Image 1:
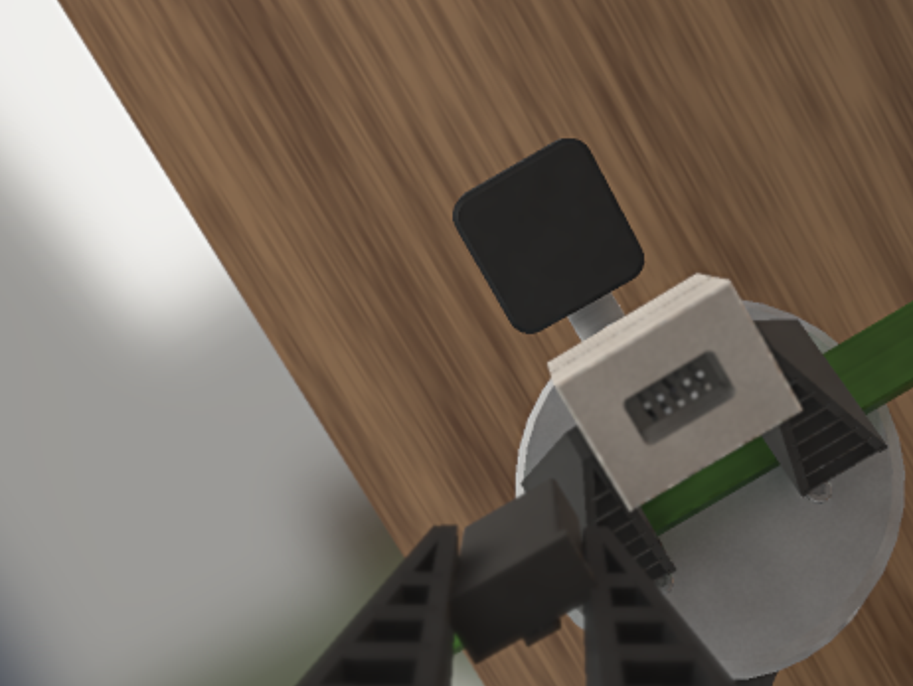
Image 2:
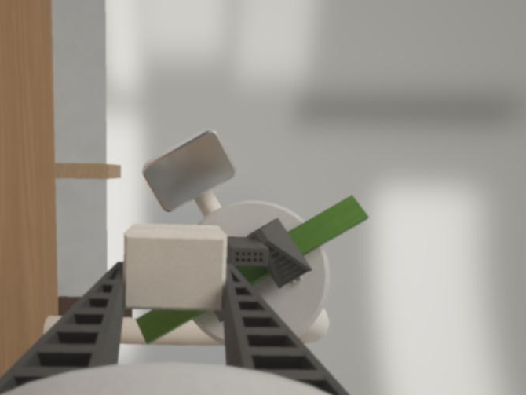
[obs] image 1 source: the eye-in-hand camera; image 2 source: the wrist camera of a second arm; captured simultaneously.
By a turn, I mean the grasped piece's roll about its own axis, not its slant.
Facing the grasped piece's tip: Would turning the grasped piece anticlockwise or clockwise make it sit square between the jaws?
anticlockwise
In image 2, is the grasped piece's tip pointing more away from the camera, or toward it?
toward
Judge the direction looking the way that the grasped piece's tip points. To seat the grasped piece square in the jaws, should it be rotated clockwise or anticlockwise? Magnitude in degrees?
clockwise, 31°
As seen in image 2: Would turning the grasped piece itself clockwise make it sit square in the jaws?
no
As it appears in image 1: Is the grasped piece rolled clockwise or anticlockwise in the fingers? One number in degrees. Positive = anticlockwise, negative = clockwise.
31
